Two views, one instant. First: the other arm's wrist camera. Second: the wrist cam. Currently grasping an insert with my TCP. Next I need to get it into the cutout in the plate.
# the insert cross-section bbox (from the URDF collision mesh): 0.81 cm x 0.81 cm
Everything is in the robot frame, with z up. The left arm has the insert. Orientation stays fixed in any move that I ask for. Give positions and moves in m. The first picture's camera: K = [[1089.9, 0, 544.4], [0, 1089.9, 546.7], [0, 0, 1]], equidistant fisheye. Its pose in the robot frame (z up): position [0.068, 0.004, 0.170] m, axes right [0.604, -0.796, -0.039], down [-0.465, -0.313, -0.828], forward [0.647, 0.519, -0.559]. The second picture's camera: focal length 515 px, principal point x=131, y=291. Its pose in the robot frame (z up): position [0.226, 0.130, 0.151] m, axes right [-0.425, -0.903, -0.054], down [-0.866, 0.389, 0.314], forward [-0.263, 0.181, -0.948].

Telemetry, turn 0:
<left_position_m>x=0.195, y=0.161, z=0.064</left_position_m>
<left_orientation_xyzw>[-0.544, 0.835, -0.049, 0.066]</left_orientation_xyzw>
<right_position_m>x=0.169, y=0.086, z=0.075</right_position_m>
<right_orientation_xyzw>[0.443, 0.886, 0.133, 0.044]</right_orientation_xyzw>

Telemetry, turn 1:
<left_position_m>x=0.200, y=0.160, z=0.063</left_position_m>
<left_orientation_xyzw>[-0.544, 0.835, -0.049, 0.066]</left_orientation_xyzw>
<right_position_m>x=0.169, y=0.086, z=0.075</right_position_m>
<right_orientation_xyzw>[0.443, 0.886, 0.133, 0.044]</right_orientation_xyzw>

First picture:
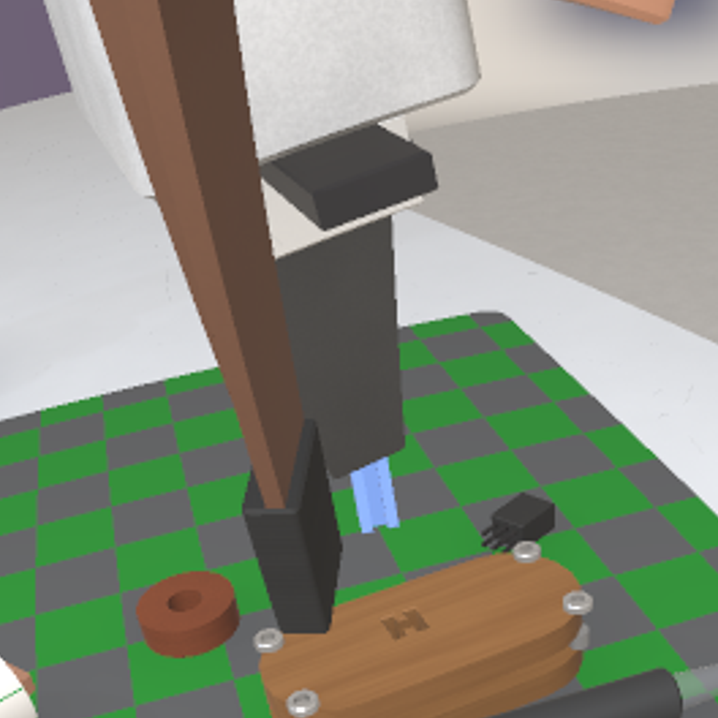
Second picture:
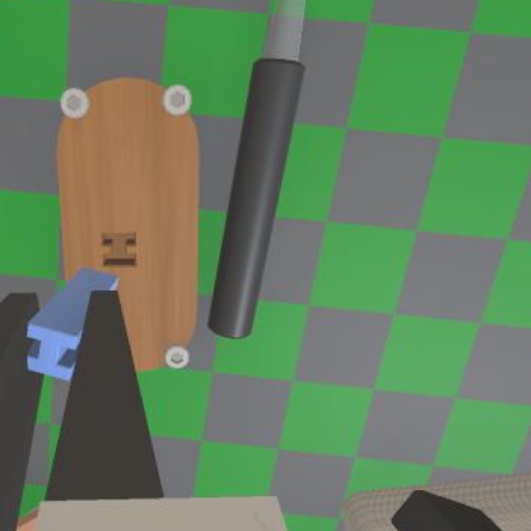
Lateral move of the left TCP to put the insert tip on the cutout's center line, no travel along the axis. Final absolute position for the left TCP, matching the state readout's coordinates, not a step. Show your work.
Now at x=0.200, y=0.160, z=0.063
Move by x=0.001, y=-0.003, z=0.000
x: 0.200 + 0.001 = 0.201
y: 0.160 - 0.003 = 0.157
z: 0.063 + 0.000 = 0.063
=> x=0.201, y=0.157, z=0.063

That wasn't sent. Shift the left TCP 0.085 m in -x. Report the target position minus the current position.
x=-0.085, y=0.000, z=0.000
